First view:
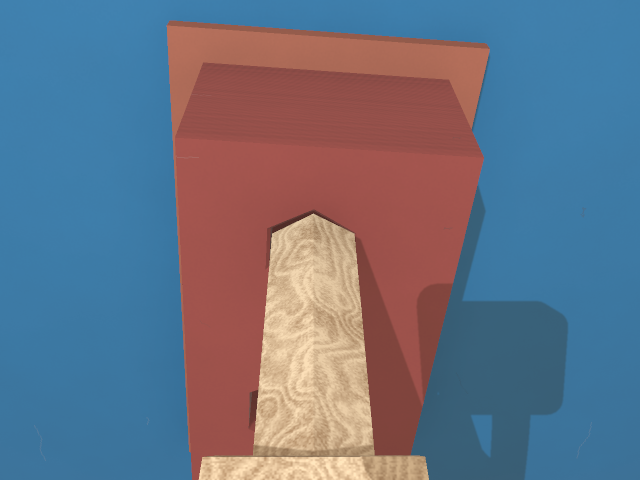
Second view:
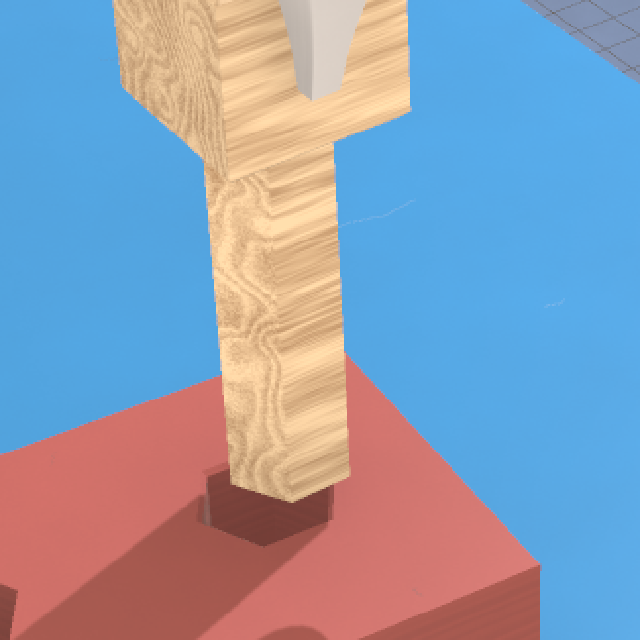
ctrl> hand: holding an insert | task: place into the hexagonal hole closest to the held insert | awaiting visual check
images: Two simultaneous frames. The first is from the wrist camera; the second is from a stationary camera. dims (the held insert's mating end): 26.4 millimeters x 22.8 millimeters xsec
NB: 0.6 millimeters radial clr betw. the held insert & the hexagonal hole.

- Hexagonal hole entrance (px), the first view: (310, 251)
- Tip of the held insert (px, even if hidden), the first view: (313, 250)
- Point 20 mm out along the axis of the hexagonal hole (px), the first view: (310, 295)
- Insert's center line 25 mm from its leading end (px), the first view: (313, 308)
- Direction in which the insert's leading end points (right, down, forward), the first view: [0.00, -0.57, 0.82]
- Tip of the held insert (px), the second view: (289, 462)
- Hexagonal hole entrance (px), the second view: (266, 495)
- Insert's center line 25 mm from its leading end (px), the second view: (282, 360)
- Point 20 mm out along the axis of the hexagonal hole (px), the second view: (260, 414)
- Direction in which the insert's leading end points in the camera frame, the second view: [0.03, 0.80, 0.60]
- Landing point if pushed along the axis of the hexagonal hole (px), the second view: (291, 487)
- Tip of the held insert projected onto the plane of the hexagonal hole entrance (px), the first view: (313, 237)

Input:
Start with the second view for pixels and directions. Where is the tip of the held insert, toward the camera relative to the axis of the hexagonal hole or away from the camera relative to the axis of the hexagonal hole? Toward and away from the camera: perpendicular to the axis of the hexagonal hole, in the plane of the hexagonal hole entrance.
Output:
Away

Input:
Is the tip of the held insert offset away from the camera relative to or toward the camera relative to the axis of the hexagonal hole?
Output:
Away

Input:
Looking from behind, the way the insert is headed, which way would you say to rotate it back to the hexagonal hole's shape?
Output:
Clockwise.

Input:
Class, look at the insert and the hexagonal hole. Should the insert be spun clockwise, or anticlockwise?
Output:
clockwise

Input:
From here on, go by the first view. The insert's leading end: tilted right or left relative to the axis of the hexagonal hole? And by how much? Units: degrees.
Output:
0.0 degrees
